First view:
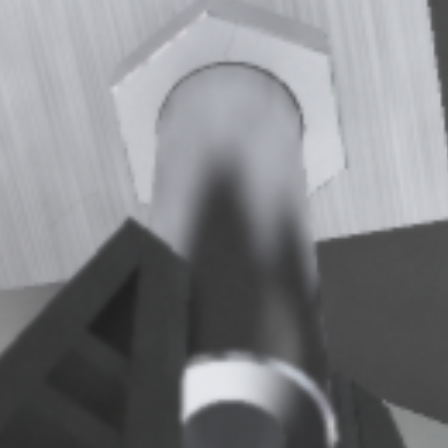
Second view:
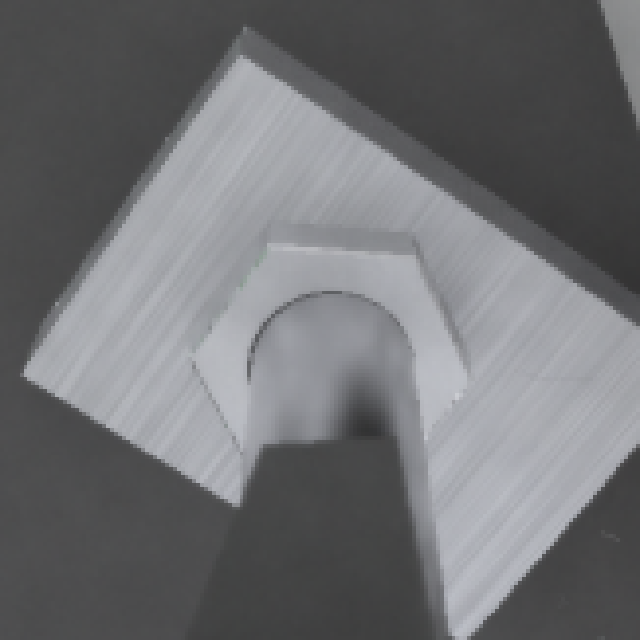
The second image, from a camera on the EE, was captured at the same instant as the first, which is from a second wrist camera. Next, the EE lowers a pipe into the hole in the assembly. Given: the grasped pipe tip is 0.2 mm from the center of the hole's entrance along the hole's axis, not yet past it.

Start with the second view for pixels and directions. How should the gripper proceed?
It's lined up and straight, so guide it straight in.
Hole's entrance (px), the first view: (230, 130)
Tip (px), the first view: (229, 131)
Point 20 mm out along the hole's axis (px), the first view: (230, 205)
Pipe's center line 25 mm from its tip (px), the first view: (230, 229)
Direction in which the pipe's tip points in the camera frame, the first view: [0.05, -0.41, 0.91]
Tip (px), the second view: (333, 369)
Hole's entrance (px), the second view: (331, 369)
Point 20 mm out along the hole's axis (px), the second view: (333, 454)
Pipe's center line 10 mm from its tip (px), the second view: (334, 410)
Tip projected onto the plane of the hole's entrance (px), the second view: (333, 369)
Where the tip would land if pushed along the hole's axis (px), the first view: (229, 131)
